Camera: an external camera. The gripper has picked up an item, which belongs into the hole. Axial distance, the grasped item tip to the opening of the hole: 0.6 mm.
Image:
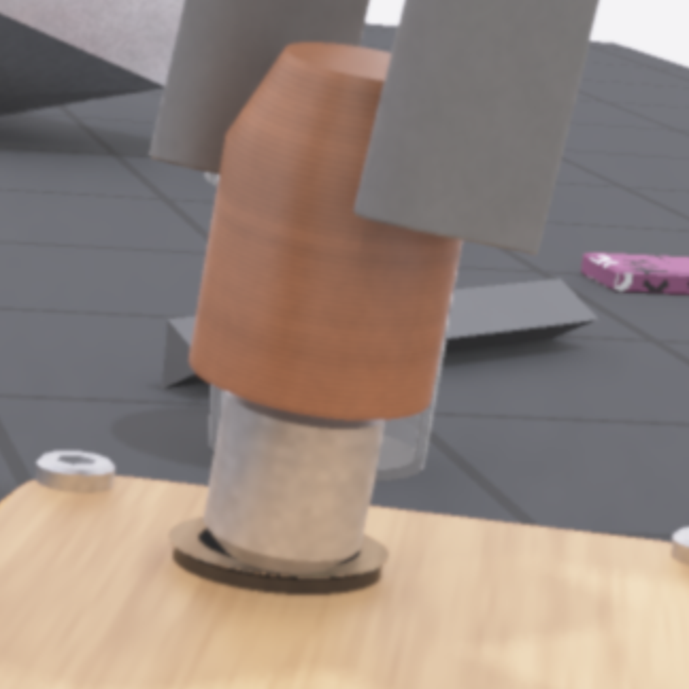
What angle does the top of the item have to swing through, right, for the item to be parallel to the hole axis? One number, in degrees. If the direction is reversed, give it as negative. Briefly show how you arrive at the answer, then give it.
Leading end at (278, 552)
30 mm back along its center line: (348, 169)
If it were straight, that would be at (317, 160)
The difference has a component of 31.1 px right
At about 13.72 px/mm, that's 31.1 / 13.72 = 2.3 mm
Its top leans asin(2.3 / 30) = 4° that way, so its leading end points left
Final answer: -4
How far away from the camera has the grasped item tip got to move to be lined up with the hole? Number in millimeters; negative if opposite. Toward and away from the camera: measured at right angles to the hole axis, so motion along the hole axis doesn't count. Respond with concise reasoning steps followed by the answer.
Leading end at (278, 552), hole at (279, 544)
Gap along the axis ≈ 0.6 mm
Pushed straight in, it lands at (277, 560)
Its miss has a component of 15.6 px closer to the camera
Scale that way ≈ 3.54 px/mm
Offset = 15.6 / 3.54 = 4.4 mm
Final answer: 4.4
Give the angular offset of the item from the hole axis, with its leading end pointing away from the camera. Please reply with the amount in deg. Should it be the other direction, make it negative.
4
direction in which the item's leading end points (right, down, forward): [-0.17, 0.93, 0.32]
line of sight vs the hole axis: 74°
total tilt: 6°
